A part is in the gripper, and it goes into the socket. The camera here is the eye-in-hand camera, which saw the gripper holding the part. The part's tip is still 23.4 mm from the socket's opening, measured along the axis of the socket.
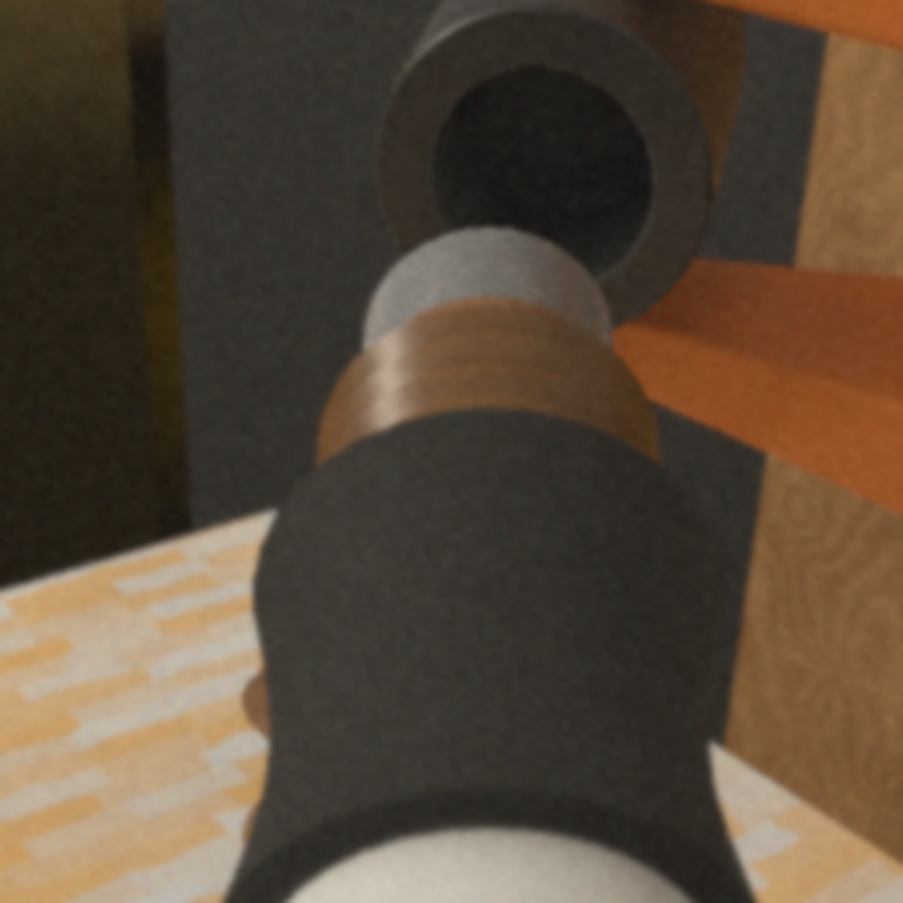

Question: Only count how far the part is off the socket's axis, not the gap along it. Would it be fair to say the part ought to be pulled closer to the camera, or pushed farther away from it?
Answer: pulled
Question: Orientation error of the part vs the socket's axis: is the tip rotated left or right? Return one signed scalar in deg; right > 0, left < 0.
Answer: -11.5
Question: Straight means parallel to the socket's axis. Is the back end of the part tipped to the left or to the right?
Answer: right
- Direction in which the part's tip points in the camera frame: [0.01, -0.74, 0.67]
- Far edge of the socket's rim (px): [502, 280]
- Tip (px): [488, 337]
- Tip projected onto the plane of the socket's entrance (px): [540, 206]
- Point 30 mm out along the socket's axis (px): [470, 355]
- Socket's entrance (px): [540, 184]
